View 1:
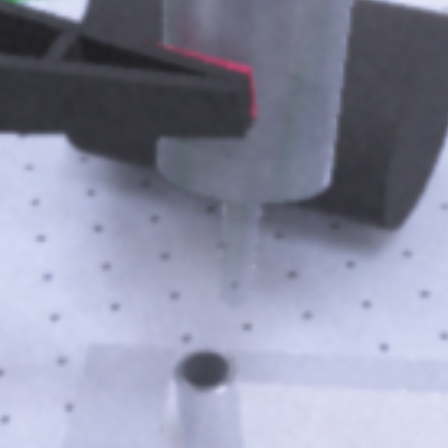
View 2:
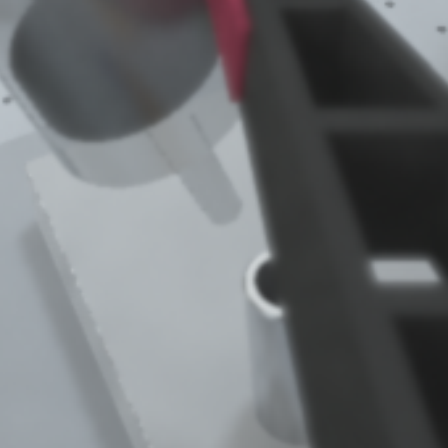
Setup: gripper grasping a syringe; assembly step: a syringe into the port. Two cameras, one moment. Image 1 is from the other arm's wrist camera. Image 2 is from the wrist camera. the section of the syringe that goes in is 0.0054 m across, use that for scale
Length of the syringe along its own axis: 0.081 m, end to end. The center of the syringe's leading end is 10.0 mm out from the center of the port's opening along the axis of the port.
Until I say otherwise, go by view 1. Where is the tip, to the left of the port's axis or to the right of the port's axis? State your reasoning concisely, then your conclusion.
Tip at (233, 300), port at (205, 369)
Gap along the axis ≈ 10.0 mm
Pushed straight in, it lands at (237, 347)
Its miss has a component of 33.8 px to the right
Scale that way ≈ 6.54 px/mm
Offset = 33.8 / 6.54 = 5.2 mm
So: Right
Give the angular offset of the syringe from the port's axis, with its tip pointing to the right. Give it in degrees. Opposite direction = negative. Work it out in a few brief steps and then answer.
Tip at (233, 300)
30 mm back along its center line: (250, 98)
If it were straight, that would be at (221, 131)
The difference has a component of 33.0 px to the right
At about 7.62 px/mm, that's 33.0 / 7.62 = 4.3 mm
Its top leans asin(4.3 / 30) = 8° that way, so its tip points to the left
So: -8
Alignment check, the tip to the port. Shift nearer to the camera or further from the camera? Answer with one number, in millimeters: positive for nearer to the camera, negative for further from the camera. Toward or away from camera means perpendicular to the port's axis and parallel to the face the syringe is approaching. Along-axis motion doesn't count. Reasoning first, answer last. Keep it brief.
View 1: tip at (233, 300), port at (205, 369)
View 2: tip at (224, 209), port at (285, 281)
Let g be the gap along the axis, d the offset away from view 1's camera, and s the offset to the right in view 1
s ≈ 5.2 mm
In view 1 it looks 9.6 mm out along the axis: 0.68 g + 0.73 d - 0.02 s = 9.6
In view 2 it looks 7.4 mm out along the axis: 0.62 g - 0.48 d + 0.62 s = 7.4
Solving: g = 9.9 mm, d = 4.1 mm
So: +4.1
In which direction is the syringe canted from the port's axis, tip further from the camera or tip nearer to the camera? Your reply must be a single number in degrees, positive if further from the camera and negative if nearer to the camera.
-17
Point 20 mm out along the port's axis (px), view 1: (195, 271)
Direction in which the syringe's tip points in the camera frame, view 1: [-0.09, 0.83, 0.55]
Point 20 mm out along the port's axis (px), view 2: (278, 155)
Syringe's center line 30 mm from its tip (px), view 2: (108, 26)
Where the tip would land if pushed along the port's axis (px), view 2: (230, 268)
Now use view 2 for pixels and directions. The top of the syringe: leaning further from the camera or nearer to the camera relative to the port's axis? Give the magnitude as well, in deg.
Nearer, 3°
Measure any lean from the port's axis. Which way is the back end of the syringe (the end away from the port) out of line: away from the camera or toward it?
Toward it
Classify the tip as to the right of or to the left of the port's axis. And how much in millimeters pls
Left, 6.3 mm
